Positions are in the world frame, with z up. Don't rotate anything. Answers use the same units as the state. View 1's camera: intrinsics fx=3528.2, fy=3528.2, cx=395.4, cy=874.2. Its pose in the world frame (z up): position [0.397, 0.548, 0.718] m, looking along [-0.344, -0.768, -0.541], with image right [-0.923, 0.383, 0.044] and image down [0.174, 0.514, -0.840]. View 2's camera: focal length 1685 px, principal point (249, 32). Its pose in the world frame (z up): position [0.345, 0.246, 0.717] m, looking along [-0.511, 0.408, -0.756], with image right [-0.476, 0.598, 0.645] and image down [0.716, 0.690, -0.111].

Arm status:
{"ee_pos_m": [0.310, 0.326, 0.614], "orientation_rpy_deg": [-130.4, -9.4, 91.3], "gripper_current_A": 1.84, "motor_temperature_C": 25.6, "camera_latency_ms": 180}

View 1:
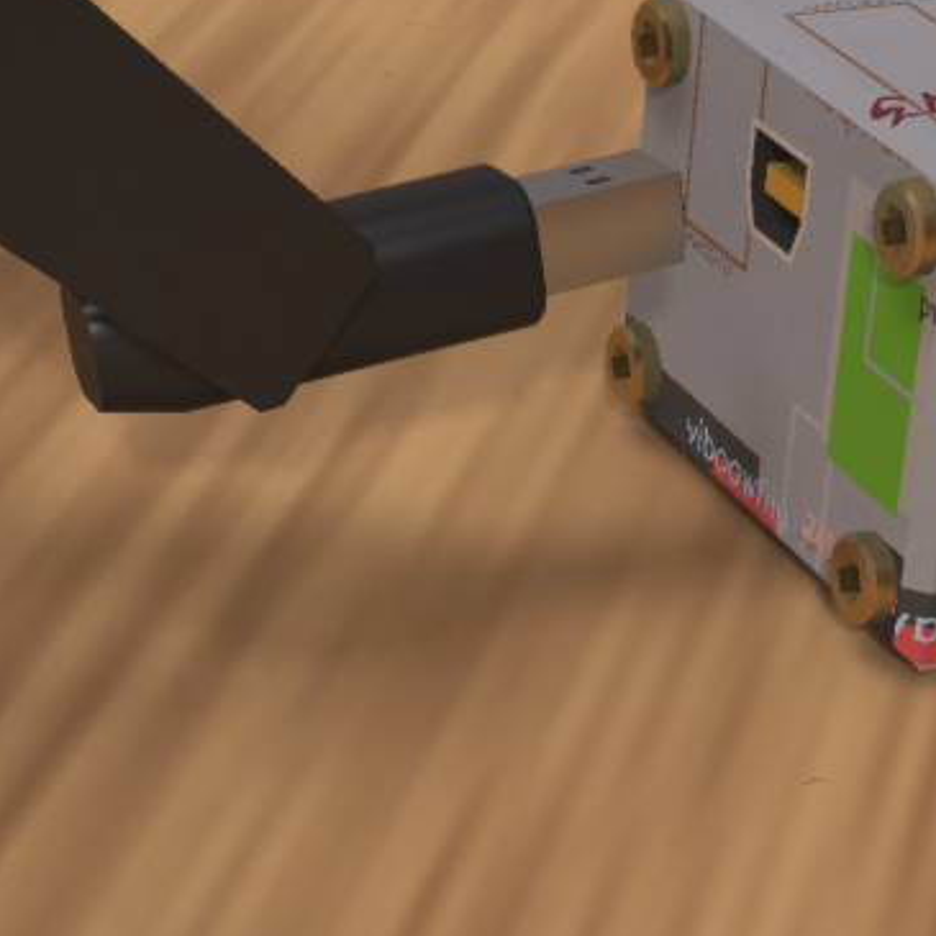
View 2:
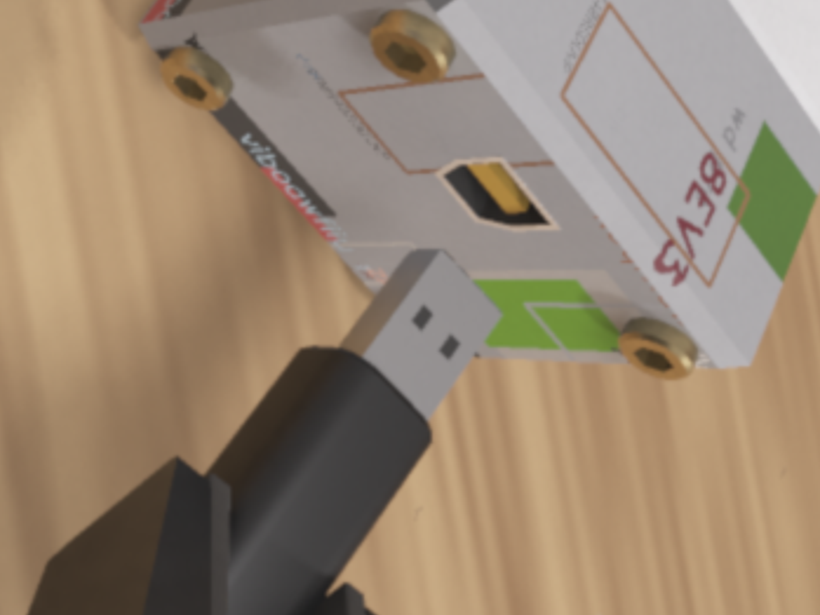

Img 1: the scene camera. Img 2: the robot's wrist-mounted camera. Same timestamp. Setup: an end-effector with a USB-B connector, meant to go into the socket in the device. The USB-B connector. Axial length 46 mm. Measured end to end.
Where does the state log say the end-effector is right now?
[0.310, 0.326, 0.614]
